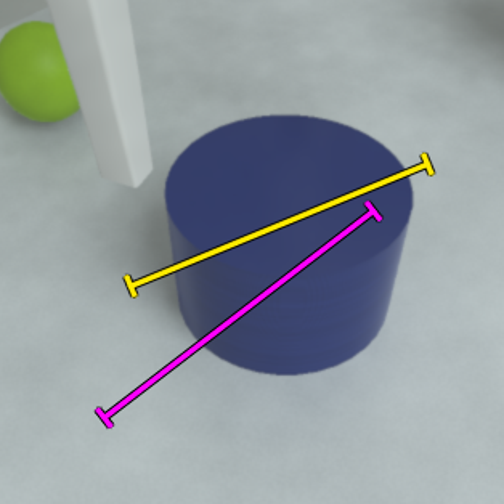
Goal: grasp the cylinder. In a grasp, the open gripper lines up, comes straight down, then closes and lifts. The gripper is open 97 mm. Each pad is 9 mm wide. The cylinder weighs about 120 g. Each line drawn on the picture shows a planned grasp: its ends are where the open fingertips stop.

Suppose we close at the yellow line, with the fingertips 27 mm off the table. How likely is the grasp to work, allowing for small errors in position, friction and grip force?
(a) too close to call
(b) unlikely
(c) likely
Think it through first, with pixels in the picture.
Open fingertips: [130, 286] and [427, 164]
Way in: clear.
The fingers overlap it by 13 mm from their tips.
Width at the pads: 63 mm
Once gripped, the pads press on it head-on.
Weight: about 120 g
Center of mass: [285, 242], 1 mm horizontally from the middle of where it's gripped
The pads can hold that.
Answer: c
